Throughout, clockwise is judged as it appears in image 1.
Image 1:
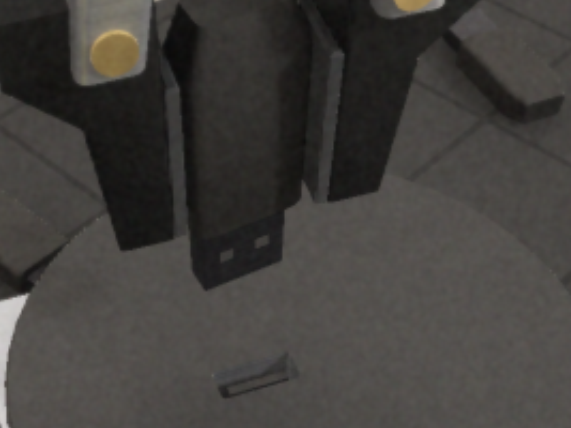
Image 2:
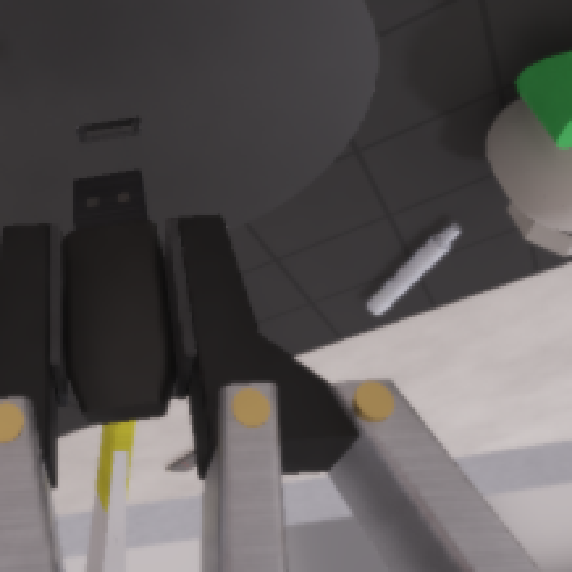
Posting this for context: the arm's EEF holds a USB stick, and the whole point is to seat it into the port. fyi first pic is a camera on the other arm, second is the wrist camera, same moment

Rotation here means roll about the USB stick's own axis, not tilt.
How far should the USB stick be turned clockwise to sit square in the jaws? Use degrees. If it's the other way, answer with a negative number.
10
